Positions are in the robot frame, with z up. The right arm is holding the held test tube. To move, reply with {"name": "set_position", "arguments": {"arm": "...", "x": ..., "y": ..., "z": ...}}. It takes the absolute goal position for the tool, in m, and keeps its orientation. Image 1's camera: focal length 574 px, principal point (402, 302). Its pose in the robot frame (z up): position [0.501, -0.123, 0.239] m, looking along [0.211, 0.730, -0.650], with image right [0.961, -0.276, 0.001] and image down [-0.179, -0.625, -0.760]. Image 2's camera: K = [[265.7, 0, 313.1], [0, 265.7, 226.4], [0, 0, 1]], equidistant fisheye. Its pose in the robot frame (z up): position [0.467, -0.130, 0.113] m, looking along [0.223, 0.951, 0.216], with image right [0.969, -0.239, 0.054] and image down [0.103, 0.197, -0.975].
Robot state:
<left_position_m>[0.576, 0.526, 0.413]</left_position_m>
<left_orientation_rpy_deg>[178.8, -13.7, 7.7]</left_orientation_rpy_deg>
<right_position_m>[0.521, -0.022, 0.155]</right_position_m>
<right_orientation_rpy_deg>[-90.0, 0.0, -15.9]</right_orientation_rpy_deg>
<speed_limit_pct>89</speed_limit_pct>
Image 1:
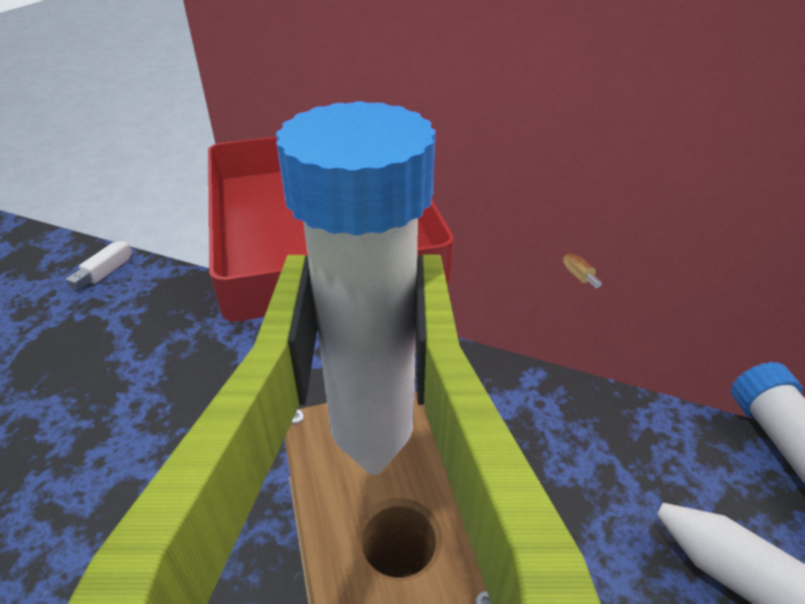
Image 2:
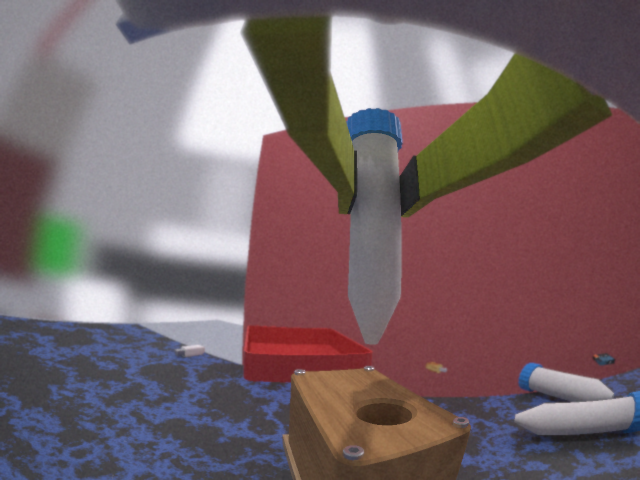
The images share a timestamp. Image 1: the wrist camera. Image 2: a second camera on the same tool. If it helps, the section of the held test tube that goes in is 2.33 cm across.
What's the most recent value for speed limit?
89%

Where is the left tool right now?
[0.576, 0.526, 0.413]

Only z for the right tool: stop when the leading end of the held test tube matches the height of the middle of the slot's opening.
{"name": "set_position", "arguments": {"arm": "right", "x": 0.521, "y": -0.022, "z": 0.125}}

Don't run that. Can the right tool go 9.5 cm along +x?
{"name": "set_position", "arguments": {"arm": "right", "x": 0.616, "y": -0.022, "z": 0.155}}
